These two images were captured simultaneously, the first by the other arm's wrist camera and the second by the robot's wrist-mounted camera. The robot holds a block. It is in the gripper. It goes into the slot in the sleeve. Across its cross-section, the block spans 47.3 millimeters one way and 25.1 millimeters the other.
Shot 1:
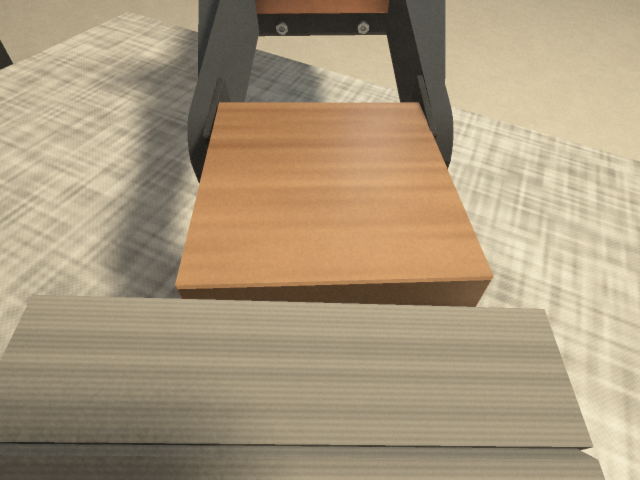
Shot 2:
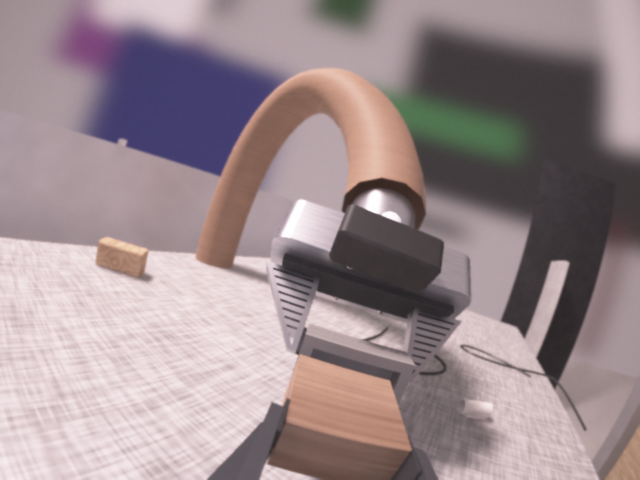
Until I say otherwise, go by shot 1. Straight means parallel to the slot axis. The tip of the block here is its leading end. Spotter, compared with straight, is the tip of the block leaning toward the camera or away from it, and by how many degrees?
Toward the camera, 7°

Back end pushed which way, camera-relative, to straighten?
Toward the camera.

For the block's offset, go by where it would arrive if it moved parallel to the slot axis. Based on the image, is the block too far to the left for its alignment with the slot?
No

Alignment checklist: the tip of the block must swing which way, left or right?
left

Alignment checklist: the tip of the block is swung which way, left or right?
right

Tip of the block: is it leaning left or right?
Right.

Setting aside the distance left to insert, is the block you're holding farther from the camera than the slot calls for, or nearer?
Farther

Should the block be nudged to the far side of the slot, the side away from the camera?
No

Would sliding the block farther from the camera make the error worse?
Yes
